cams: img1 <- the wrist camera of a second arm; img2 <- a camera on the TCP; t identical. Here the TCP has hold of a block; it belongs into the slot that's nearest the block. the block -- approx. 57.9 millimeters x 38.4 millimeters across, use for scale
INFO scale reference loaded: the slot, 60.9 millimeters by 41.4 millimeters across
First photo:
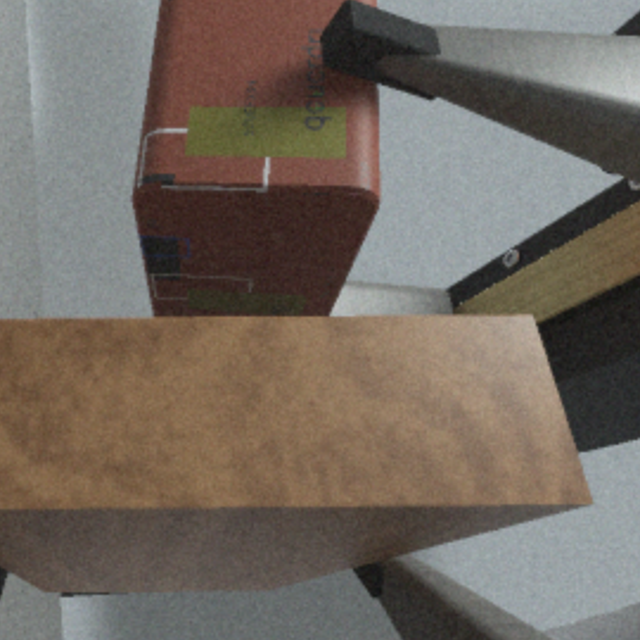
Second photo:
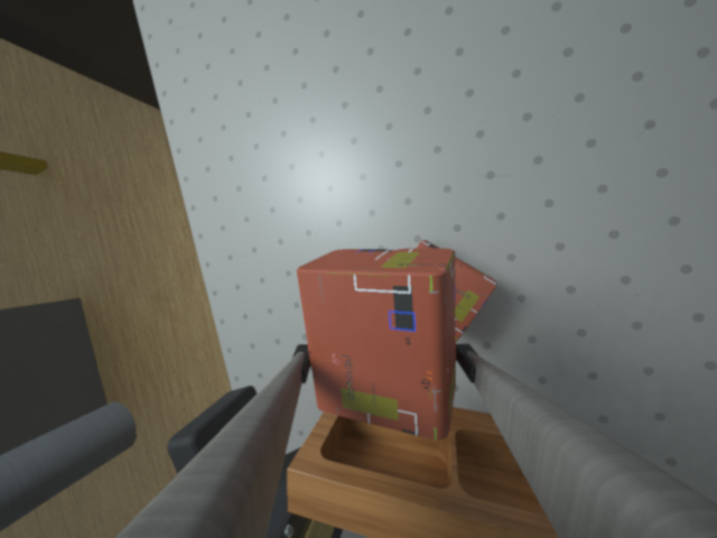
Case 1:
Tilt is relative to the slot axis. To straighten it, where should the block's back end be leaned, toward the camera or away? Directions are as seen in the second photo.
It should be leaned away from the camera.
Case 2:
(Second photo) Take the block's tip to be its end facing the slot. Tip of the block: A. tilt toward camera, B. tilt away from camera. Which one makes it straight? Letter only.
A
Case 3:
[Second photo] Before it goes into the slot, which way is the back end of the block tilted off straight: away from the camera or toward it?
The back end is tilted 7° toward the camera.
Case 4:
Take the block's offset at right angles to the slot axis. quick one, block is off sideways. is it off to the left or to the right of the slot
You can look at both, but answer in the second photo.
to the left
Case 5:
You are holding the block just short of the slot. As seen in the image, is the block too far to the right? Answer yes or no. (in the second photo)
No
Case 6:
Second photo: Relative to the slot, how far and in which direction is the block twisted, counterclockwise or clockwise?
It's twisted 8° clockwise.
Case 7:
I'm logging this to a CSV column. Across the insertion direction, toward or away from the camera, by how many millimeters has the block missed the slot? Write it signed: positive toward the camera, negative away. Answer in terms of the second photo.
7.3
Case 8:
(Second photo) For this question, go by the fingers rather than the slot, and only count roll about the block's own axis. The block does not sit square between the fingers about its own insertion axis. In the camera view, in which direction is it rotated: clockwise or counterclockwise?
Clockwise
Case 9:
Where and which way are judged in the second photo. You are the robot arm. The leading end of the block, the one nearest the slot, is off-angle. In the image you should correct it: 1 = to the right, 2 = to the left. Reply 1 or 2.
2
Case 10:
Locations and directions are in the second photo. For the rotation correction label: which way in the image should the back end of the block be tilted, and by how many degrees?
Right, 6°
